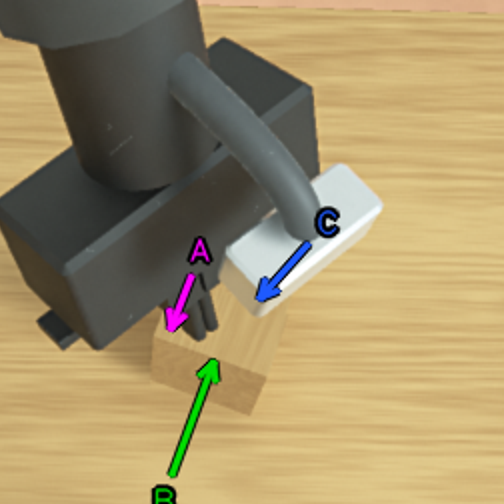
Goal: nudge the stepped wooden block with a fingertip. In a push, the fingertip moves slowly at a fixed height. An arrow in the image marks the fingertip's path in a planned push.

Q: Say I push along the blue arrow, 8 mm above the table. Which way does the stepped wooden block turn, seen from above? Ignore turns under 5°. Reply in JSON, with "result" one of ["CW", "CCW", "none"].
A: {"result": "none"}
